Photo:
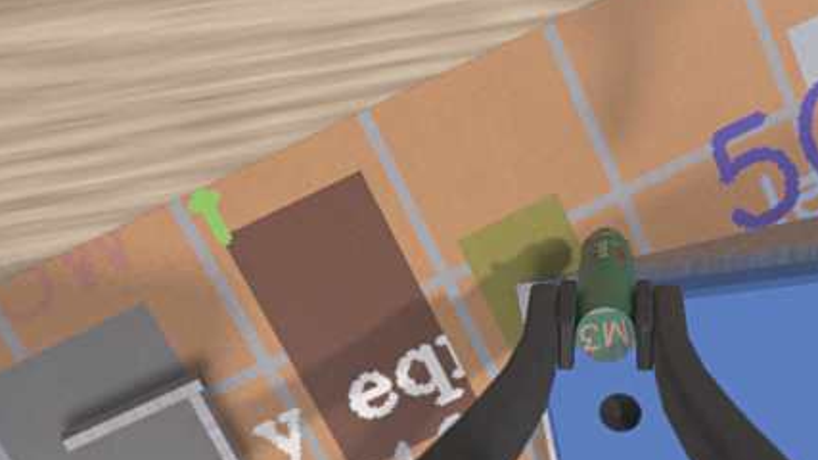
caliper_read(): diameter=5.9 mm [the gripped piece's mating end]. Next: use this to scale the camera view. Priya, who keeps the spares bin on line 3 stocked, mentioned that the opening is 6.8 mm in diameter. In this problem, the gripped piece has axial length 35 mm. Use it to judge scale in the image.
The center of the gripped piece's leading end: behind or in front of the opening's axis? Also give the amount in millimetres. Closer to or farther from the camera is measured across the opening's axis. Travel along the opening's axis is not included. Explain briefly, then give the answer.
Tip at [606, 245], opening at [620, 412]
Gap along the axis ≈ 2.1 mm
Pushed straight in, it lands at [607, 241]
Its miss has a component of 163.9 px toward the viewer
Scale that way ≈ 6.08 px/mm
Offset = 163.9 / 6.08 = 27.0 mm
Answer: In front, 27.0 mm

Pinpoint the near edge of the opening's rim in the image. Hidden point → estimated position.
[624, 393]

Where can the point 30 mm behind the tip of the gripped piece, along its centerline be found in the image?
[605, 320]

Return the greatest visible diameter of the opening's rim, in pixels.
43 px

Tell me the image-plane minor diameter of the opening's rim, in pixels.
39 px

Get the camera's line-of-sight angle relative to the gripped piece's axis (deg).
18°

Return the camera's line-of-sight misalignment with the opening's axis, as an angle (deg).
25°

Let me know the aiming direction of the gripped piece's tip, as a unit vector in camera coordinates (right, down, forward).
[0.01, -0.36, 0.93]

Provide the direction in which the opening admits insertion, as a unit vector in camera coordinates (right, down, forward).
[0.10, -0.35, 0.93]

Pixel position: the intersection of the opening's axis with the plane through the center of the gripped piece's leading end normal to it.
[619, 418]
